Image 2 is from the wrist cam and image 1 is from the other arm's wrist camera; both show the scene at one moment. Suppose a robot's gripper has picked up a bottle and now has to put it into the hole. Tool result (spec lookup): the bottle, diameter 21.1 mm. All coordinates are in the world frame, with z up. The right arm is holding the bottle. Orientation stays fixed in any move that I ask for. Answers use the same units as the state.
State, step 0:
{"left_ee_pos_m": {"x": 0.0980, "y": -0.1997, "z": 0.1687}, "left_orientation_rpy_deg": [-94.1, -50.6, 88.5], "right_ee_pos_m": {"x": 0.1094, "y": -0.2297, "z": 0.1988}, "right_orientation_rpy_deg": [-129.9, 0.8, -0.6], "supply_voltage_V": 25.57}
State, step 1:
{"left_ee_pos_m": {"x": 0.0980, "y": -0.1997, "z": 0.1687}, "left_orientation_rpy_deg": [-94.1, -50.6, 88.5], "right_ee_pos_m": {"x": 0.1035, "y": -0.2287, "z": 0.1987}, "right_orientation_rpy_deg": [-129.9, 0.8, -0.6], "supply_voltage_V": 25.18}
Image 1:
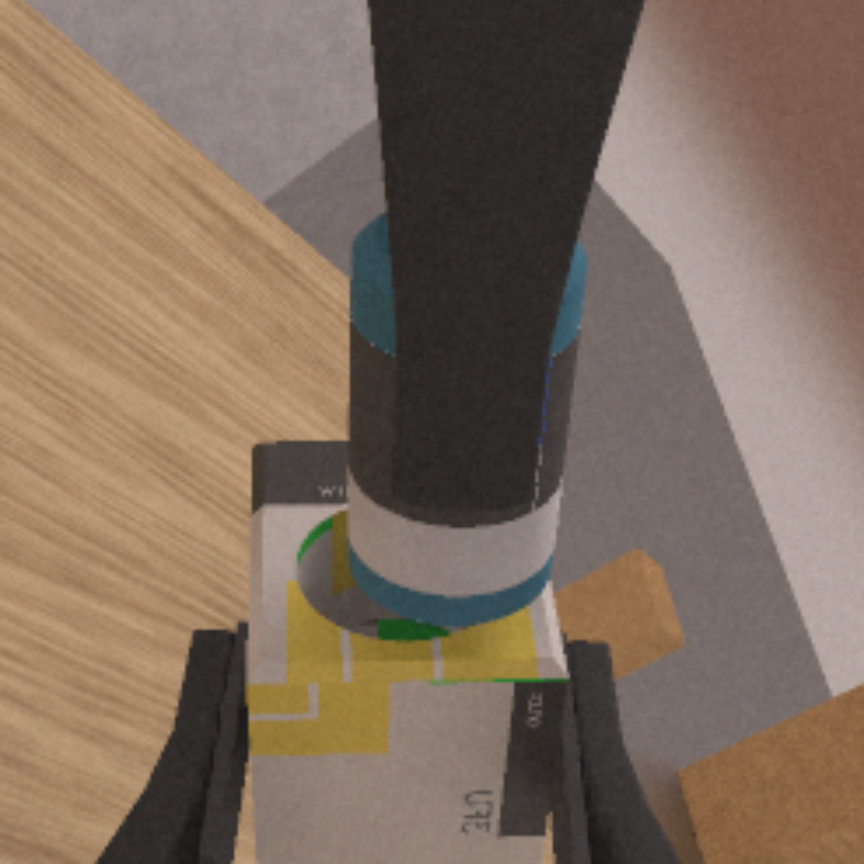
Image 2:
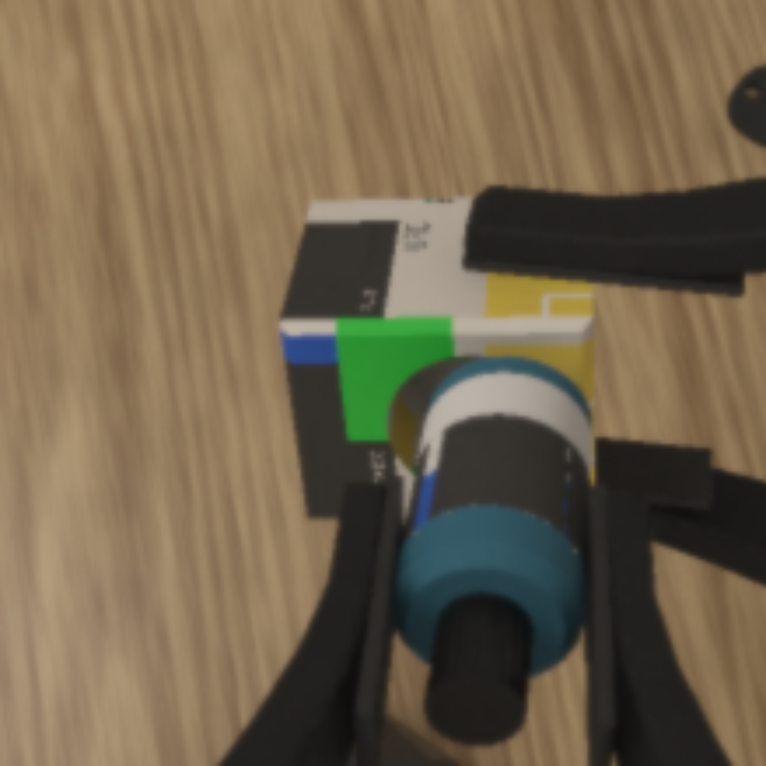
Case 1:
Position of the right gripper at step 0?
{"x": 0.1094, "y": -0.2297, "z": 0.1988}

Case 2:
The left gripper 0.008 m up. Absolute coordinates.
{"x": 0.0980, "y": -0.1997, "z": 0.1767}
